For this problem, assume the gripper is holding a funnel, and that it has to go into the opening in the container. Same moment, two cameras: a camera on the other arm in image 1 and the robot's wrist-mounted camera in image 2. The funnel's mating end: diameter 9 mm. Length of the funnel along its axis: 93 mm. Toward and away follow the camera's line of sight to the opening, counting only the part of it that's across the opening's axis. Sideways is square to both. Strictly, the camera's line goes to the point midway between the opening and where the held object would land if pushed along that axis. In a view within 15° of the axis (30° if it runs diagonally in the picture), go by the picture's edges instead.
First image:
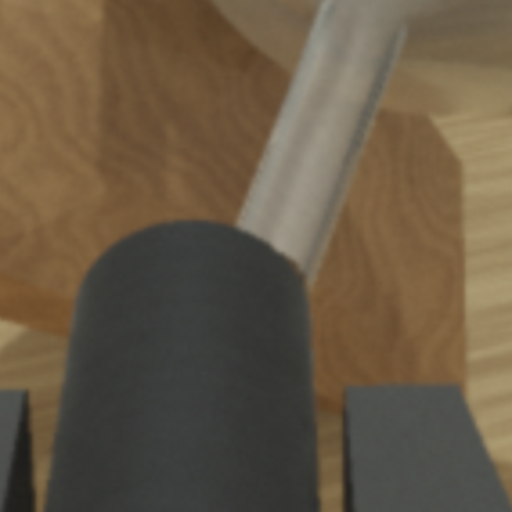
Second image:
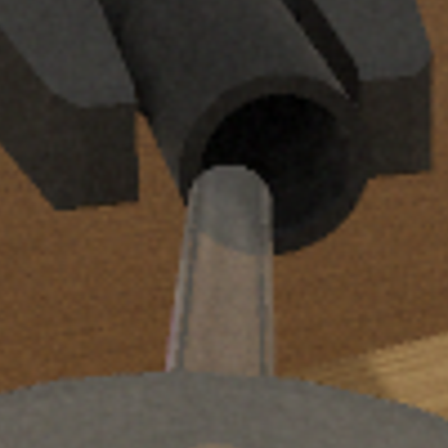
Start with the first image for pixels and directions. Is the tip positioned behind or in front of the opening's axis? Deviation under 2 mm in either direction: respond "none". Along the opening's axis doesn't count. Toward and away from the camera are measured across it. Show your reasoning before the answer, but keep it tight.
The first image: tip at (262,285), opening at (192,320)
The second image: tip at (229,202), opening at (275,166)
Let g be the gap along the axis, d the offset away from the first image's camera, and s the offset to the right in the first image
s ≈ 5.3 mm
In the first image it looks 2.8 mm out along the axis: 0.61 g - 0.79 d + 0.02 s = 2.8
In the second image it looks 0.7 mm out along the axis: 0.46 g + 0.81 d - 0.37 s = 0.7
Solving: g = 5.0 mm, d = 0.4 mm
So: none
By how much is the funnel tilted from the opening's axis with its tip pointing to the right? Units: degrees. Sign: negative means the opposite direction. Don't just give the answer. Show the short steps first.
Tip at (262,285)
30 mm back along its center line: (335,95)
If it were straight, that would be at (261,85)
The difference has a component of 74.0 px to the right
At about 10.67 px/mm, that's 74.0 / 10.67 = 6.9 mm
Its back end leans asin(6.9 / 30) = 13° that way, so its tip points to the left
So: -13
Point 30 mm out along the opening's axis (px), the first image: (202,107)
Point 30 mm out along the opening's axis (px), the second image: (363,320)
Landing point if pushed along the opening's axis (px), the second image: (218,179)
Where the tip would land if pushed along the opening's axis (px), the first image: (263,327)
